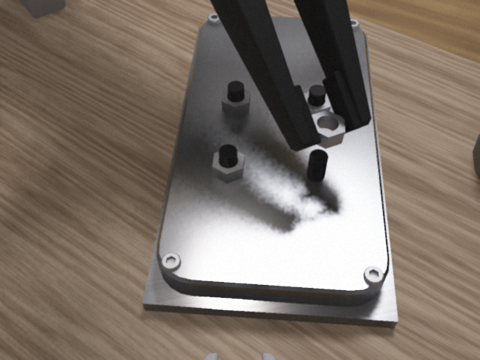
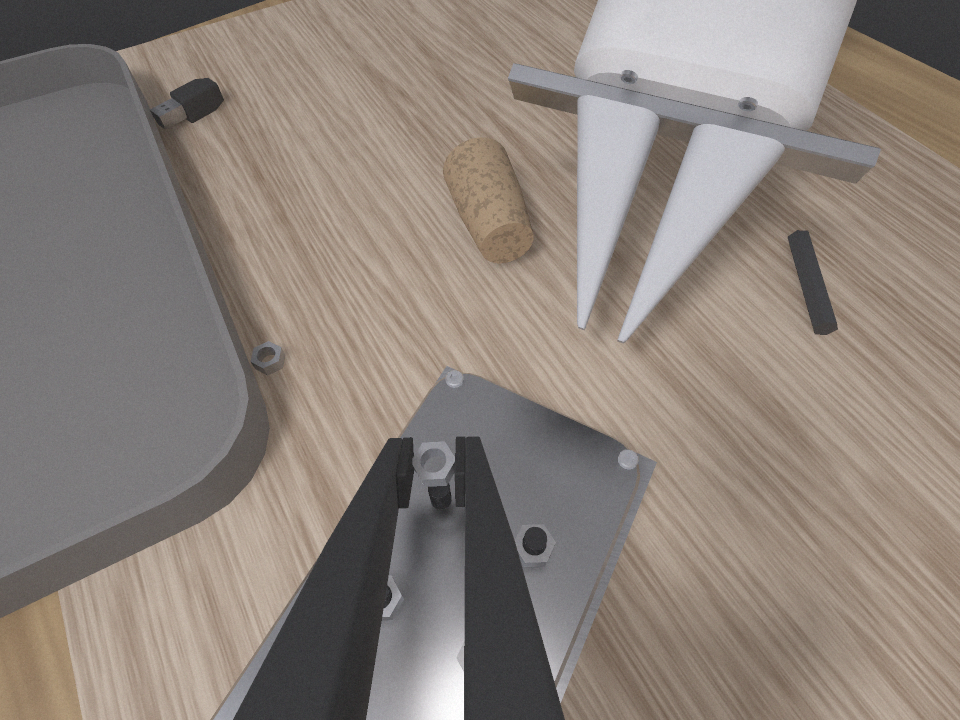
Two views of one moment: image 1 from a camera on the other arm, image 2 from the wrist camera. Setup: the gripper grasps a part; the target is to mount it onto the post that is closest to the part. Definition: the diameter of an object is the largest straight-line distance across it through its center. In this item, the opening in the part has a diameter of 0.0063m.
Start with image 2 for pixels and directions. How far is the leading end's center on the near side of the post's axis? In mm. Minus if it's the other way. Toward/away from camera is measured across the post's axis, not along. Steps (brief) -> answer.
Image 2: leading end at [436, 468], post at [438, 487]
Image 1: leading end at [324, 135], post at [319, 155]
Let g be the gap along the axis, d the offset away from image 2's camera, and s the offset to the right in image 2
s ≈ 0.3 mm
In image 2 it looks 4.7 mm out along the axis: 0.35 g + 0.94 d = 4.7
In image 1 it looks 5.9 mm out along the axis: 0.66 g - 0.49 d - 0.57 s = 5.9
Solving: g = 10.1 mm, d = 1.2 mm
So: -1.2
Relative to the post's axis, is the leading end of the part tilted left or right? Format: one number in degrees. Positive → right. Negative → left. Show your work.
Leading end at [436, 468]
10 mm back along its center line: [430, 452]
If it were straight, that would be at [432, 452]
The difference has a component of 2.4 px left
At about 4.29 px/mm, that's 2.4 / 4.29 = 0.6 mm
Its rear end leans asin(0.6 / 10) = 3° that way, so its leading end points right
So: +3
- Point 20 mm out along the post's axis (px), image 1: [326, 108]
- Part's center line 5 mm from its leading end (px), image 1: [327, 123]
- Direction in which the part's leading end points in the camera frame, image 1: [-0.04, 0.64, 0.77]
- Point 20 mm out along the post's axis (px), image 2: [432, 457]
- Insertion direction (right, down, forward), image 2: [0.01, 0.53, 0.85]
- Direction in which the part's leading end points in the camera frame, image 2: [0.07, 0.53, 0.85]
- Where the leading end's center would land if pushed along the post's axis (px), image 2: [438, 482]
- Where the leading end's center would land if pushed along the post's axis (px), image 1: [320, 158]
